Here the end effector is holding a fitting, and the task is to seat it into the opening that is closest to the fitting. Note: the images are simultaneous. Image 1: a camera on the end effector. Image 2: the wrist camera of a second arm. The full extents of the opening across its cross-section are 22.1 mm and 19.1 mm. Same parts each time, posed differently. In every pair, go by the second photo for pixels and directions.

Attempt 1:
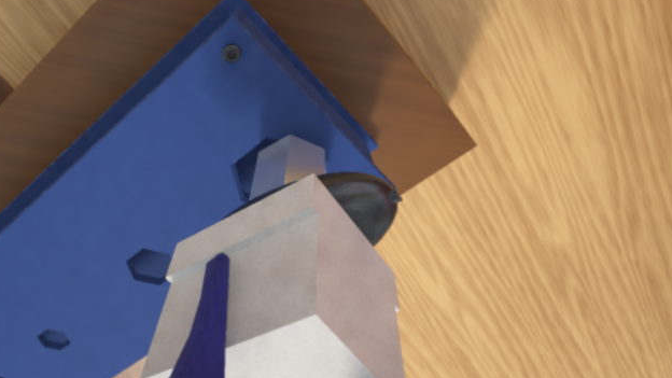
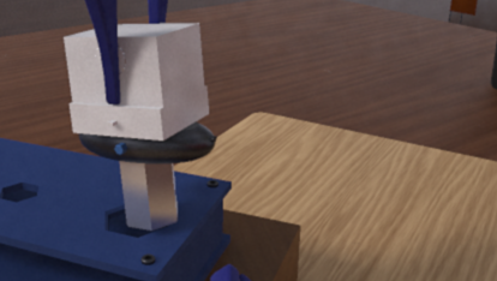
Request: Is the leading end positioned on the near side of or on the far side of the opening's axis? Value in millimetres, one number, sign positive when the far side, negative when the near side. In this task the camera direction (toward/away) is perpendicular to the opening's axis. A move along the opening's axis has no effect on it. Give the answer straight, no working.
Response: -3

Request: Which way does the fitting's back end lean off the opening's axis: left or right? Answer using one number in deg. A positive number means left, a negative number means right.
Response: 4

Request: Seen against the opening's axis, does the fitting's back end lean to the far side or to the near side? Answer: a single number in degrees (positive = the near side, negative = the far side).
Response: -6

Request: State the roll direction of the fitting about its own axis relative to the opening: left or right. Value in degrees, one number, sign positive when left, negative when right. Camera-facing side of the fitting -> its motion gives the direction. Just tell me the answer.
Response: 5

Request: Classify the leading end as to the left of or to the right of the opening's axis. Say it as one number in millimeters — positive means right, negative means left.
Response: 6

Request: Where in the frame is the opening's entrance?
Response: (136, 218)

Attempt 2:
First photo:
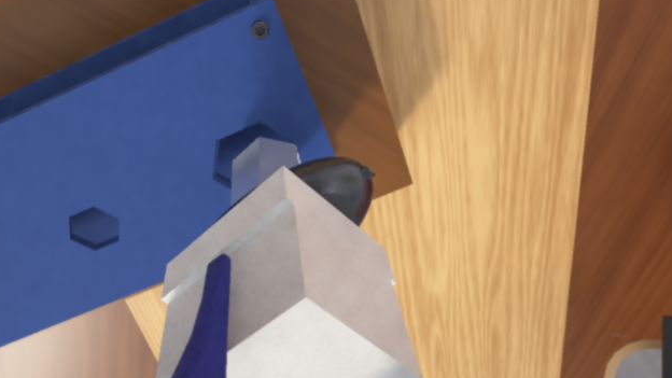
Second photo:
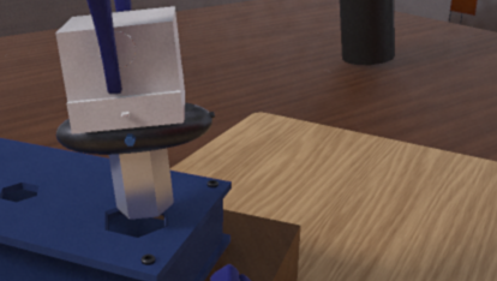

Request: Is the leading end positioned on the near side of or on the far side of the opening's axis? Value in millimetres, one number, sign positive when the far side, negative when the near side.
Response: -2

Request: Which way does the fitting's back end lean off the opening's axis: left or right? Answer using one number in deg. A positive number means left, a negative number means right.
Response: 5

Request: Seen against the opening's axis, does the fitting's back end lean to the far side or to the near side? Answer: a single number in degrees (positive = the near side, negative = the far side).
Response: -3

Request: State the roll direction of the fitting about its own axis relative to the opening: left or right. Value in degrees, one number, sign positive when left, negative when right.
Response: -23

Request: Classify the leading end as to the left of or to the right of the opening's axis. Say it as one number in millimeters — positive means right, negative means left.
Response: 3

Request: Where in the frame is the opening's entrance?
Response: (136, 218)

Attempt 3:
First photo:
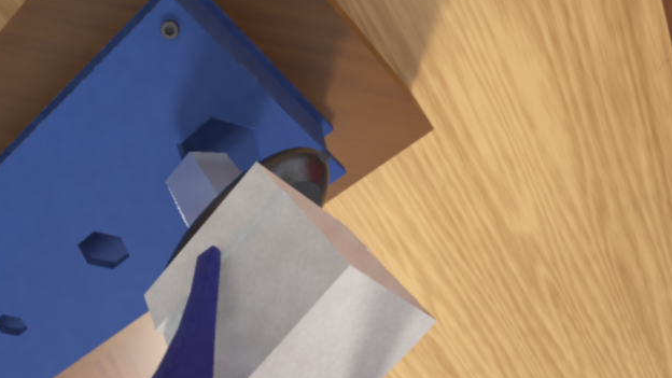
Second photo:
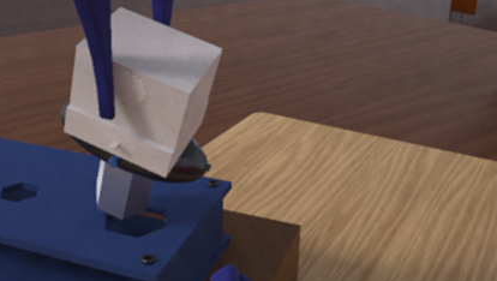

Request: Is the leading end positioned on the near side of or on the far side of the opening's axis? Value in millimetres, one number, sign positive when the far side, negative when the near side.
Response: 4

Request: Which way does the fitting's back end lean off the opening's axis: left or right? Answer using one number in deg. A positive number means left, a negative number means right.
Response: -10

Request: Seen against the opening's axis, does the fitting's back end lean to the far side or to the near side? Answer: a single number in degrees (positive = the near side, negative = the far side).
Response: 20

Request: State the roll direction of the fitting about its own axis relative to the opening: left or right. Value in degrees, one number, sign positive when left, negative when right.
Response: -3

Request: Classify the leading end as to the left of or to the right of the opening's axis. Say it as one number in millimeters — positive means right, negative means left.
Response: -5

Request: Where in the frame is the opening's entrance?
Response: (136, 218)

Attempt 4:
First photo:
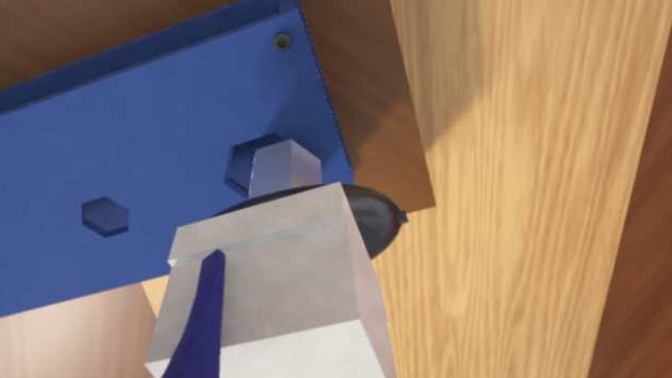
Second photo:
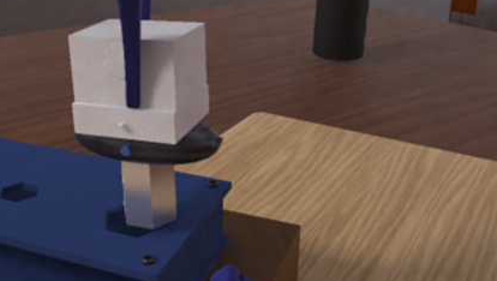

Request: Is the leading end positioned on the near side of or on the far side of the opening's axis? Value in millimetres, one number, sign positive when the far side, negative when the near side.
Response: -2

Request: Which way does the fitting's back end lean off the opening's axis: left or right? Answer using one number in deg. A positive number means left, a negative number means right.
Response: 2

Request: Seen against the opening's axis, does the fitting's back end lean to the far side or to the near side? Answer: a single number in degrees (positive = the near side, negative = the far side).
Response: -2

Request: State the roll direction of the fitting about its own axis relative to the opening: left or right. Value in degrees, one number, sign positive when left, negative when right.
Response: -2

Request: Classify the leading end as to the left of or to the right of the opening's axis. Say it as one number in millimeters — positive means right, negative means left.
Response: 5

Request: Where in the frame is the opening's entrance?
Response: (136, 218)
